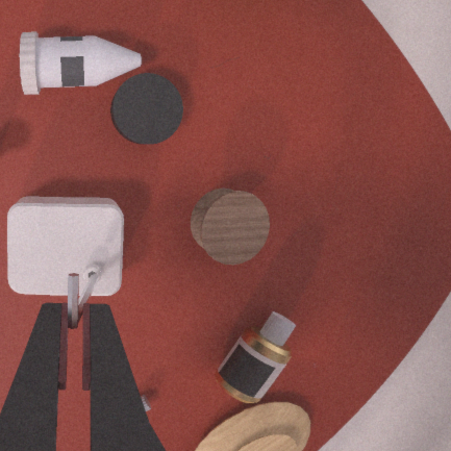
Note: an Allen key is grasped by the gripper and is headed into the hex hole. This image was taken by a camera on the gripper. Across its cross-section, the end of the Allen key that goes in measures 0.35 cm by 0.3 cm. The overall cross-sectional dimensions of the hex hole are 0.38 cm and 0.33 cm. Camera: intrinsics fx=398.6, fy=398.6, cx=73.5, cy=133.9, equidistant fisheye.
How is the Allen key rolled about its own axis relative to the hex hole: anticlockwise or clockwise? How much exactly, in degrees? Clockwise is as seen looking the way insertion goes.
Unclear from this view: probably between 17° clockwise and 14° anticlockwise. A closer look or another angle would help.
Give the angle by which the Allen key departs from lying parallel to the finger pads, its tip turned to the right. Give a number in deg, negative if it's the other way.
11
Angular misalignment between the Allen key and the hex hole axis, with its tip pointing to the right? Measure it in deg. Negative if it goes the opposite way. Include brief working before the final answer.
Tip at (94, 277)
30 mm back along its center line: (81, 304)
If it were straight, that would be at (98, 305)
The difference has a component of 16.7 px to the left
At about 3.01 px/mm, that's 16.7 / 3.01 = 5.5 mm
Its tail end leans asin(5.5 / 30) = 11° that way, so its tip points to the right
So: 11
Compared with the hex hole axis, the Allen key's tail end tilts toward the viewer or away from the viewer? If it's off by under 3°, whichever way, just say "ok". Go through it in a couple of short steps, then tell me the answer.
Tip at (94, 277)
30 mm back along its center line: (81, 304)
If it were straight, that would be at (98, 305)
The difference has a component of 2.4 px toward the viewer
At about 2.68 px/mm, that's 2.4 / 2.68 = 0.9 mm
Its tail end leans asin(0.9 / 30) = 2° that way, so its tip points away from the viewer
So: ok
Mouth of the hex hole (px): (92, 275)
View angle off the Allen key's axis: 20°
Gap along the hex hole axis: 2.6 mm
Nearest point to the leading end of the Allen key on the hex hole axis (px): (92, 277)
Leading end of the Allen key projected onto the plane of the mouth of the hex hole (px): (94, 275)
